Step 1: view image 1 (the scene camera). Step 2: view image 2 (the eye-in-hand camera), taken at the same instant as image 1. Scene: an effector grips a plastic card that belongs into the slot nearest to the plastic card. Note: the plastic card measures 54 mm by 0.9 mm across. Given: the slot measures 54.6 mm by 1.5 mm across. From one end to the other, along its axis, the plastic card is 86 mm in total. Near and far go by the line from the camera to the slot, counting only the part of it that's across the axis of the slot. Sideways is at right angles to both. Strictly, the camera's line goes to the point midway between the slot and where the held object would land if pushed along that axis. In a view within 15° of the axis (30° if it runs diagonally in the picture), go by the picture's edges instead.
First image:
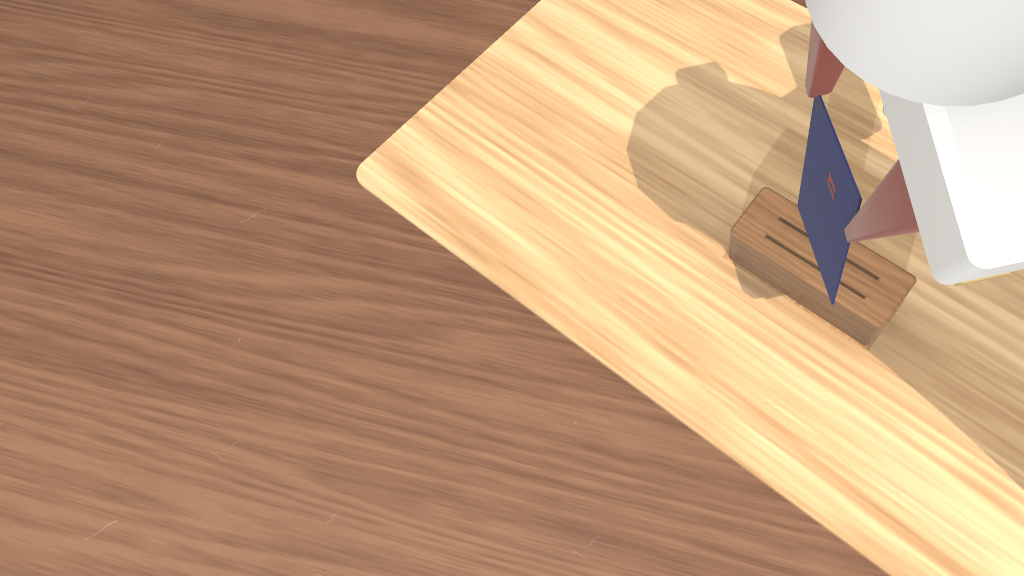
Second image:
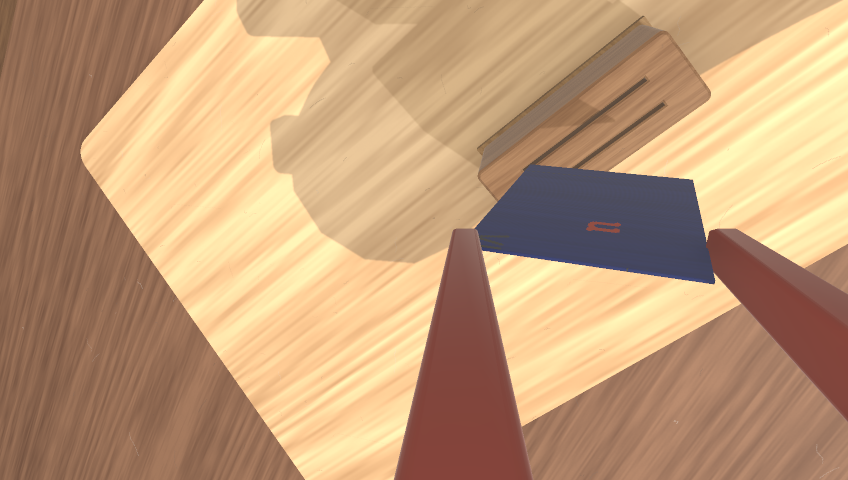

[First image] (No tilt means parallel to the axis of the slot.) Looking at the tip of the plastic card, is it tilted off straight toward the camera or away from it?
Toward

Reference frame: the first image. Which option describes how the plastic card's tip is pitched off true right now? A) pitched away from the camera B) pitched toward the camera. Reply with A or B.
B

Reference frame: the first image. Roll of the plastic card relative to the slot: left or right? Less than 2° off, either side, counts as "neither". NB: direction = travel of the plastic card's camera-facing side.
left

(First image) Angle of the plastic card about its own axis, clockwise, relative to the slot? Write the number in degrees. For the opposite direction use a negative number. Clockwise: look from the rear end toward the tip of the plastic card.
41

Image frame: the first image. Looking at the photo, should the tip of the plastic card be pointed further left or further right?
It should be pointed further left.

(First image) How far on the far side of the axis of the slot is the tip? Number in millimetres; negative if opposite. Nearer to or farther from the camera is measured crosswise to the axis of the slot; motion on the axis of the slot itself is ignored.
-1.8

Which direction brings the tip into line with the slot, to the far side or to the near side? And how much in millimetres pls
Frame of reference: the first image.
1.8 mm to the far side
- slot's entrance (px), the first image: (814,265)
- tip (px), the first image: (814,253)
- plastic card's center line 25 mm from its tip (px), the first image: (820,225)
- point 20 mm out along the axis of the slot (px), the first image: (819,252)
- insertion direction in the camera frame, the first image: [0.21, 0.28, 0.94]
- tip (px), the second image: (608,172)
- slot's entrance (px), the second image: (600,150)
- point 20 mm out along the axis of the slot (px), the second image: (606,164)
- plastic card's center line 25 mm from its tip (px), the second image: (602,191)
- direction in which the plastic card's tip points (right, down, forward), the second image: [0.35, -0.32, 0.88]
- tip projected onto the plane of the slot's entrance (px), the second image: (600,156)
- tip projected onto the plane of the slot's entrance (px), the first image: (809,267)

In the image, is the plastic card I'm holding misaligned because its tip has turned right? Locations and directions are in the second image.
Yes

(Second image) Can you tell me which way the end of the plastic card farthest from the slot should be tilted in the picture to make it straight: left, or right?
Right

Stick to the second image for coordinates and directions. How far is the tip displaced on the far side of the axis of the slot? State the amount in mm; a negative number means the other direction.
2.4
